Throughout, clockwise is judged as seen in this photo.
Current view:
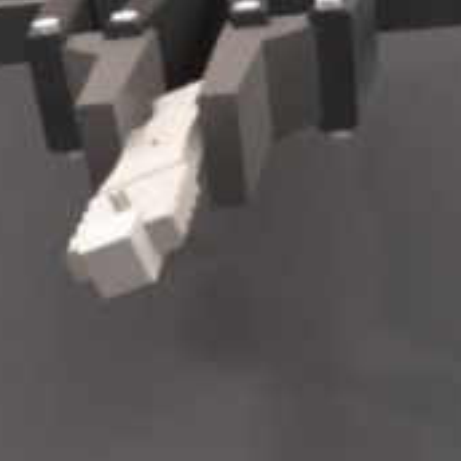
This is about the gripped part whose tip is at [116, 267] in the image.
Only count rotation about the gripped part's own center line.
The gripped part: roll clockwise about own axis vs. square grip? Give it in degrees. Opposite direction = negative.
-17
